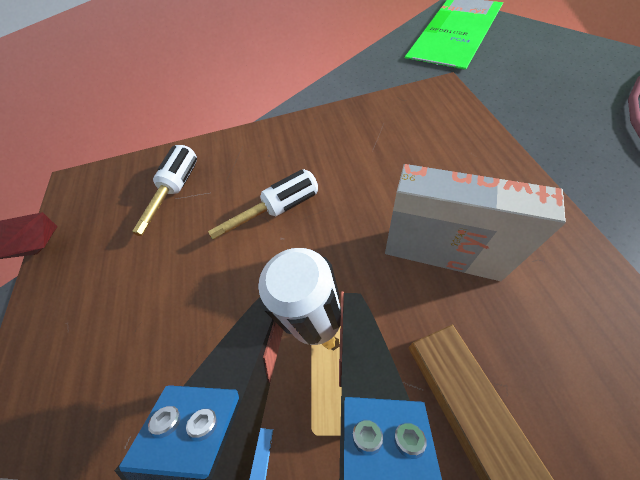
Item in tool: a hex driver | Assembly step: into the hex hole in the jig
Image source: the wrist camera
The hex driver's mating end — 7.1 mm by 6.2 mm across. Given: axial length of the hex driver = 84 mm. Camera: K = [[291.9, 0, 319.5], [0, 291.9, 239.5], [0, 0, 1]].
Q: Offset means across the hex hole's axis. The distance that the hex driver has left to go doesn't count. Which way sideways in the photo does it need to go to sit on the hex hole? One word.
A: right
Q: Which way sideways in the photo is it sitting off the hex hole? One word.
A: left
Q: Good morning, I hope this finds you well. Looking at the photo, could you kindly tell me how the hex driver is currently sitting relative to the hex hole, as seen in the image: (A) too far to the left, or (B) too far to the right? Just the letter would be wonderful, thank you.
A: A
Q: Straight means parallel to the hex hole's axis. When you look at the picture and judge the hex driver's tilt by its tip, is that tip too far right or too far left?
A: The tip is too far right.
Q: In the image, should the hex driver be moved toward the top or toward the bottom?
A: Top
